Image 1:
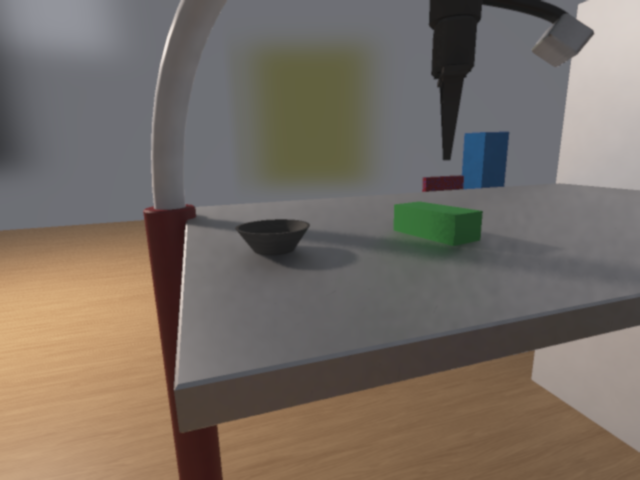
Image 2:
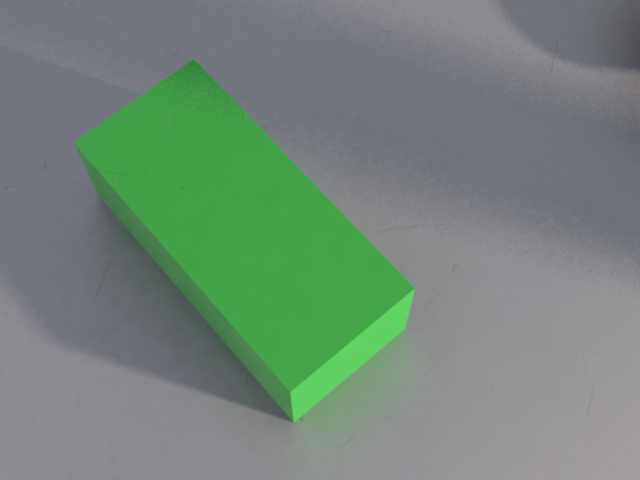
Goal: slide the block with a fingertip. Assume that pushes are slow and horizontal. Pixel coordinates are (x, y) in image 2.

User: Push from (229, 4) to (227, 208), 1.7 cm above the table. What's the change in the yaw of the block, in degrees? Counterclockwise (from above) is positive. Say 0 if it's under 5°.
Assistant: 28
